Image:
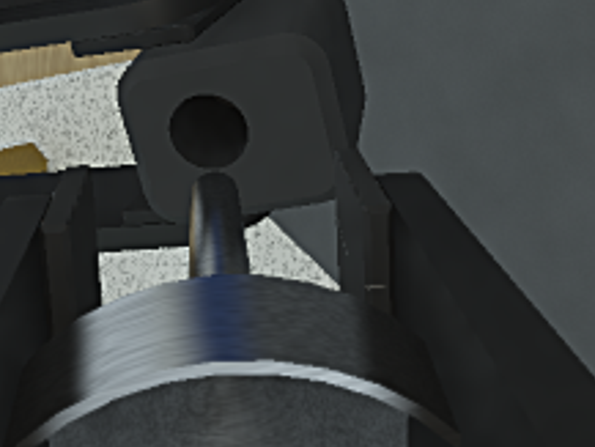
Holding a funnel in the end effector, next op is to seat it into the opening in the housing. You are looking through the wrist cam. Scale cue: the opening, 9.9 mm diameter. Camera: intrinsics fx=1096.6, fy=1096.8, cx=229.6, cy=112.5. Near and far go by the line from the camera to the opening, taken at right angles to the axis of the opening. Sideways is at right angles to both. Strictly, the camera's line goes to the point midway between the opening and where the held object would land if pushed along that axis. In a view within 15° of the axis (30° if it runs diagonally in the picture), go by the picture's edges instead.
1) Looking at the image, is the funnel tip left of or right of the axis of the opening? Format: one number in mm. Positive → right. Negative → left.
+3.8
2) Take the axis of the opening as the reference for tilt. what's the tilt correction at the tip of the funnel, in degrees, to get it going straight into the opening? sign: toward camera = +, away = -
+6°
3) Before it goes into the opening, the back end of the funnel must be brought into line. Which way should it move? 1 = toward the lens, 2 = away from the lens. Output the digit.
2
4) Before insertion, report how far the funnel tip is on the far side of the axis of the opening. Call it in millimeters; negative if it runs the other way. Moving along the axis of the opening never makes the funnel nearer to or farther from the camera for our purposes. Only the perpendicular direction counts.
+1.6
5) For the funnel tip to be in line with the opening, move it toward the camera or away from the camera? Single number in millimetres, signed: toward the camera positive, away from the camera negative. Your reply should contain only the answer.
+1.6
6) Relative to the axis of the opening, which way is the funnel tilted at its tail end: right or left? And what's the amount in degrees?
right, 11°
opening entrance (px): [208, 132]
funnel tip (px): [214, 193]
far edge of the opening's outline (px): [193, 164]
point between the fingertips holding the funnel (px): [219, 274]
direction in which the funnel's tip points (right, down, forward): [-0.04, -0.34, 0.94]
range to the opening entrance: 13.5 cm
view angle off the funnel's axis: 24°
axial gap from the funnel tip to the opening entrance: 11.0 mm
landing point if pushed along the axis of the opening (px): [231, 155]
